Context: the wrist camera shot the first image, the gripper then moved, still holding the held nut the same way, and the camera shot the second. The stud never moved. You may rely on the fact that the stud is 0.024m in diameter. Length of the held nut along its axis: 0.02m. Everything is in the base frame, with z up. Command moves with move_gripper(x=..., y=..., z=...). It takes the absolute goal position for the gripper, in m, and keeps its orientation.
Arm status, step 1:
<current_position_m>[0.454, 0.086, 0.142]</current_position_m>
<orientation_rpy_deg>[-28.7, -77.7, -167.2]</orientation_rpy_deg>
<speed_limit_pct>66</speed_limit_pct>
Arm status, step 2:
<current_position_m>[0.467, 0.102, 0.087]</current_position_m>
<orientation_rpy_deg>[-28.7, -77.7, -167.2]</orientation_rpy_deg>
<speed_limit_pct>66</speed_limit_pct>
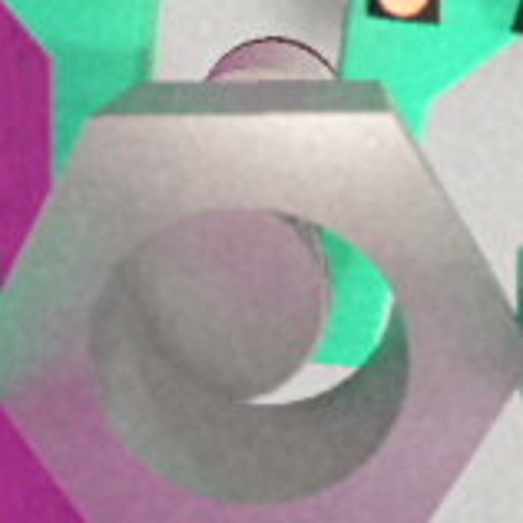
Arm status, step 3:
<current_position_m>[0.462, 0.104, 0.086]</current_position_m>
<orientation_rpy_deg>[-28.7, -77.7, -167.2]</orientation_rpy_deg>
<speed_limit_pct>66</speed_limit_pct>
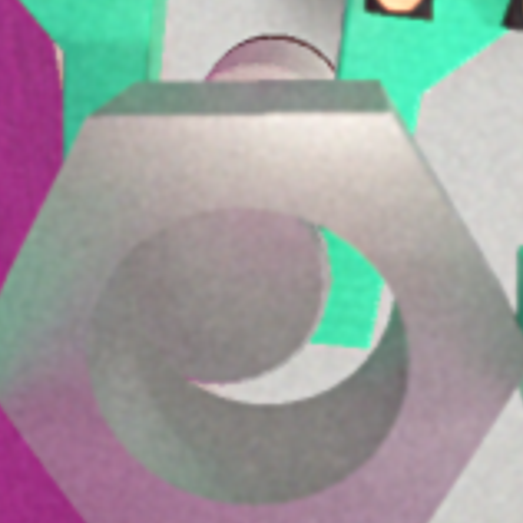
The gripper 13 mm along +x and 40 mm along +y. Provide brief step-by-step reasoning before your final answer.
Now at [0.462, 0.104, 0.086]
Move by [0.013, 0.040, 0.000]
x: 0.462 + 0.013 = 0.475
y: 0.104 + 0.040 = 0.144
z: 0.086 + 0.000 = 0.086
Final answer: move_gripper(x=0.475, y=0.144, z=0.086)
